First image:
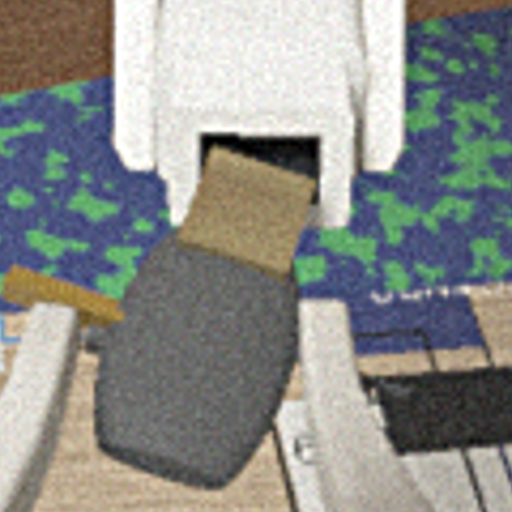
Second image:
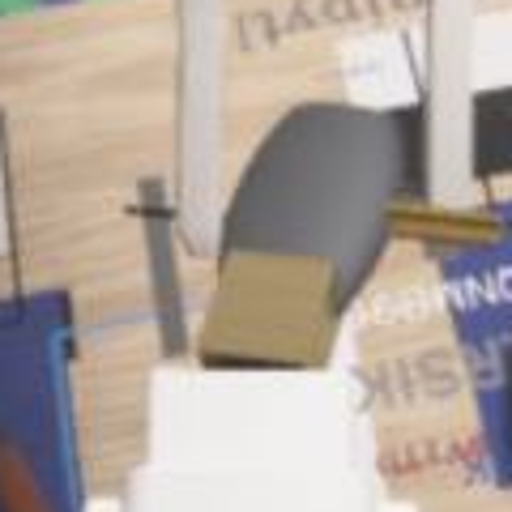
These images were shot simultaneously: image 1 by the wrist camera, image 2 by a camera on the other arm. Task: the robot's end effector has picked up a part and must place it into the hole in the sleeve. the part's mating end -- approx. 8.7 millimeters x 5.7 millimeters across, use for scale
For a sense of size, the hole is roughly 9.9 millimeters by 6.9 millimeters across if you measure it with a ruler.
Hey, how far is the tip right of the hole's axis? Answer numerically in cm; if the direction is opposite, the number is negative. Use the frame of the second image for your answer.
0.0
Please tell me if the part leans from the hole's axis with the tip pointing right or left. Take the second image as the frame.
Left
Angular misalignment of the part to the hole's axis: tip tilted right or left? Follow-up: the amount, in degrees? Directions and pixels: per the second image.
Left, 15 degrees
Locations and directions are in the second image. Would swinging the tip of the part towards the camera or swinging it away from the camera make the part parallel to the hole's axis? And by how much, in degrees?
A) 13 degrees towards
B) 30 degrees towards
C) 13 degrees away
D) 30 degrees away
C
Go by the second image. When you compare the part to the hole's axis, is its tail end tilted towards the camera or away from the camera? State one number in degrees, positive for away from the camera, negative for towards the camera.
13
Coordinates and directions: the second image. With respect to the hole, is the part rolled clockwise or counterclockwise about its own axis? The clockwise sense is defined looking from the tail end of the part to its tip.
Clockwise
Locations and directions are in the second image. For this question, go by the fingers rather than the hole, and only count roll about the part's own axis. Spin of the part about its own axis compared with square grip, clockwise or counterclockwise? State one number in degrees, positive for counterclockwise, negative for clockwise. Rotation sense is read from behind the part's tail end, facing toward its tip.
-10
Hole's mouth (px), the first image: (260, 168)
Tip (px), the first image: (257, 184)
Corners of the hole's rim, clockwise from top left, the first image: (198, 132), (323, 134), (319, 203), (198, 202)
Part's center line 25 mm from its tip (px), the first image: (169, 440)
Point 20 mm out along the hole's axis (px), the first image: (262, 330)
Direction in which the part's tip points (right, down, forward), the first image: [0.23, -0.70, 0.68]
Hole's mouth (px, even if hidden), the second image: (251, 397)
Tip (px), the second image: (255, 378)
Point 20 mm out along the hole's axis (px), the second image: (257, 158)
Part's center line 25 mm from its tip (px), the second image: (337, 136)
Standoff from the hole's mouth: 0.2 cm
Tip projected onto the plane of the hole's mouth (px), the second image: (254, 399)
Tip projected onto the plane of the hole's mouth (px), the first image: (257, 172)
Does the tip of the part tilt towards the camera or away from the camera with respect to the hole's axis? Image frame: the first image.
Towards
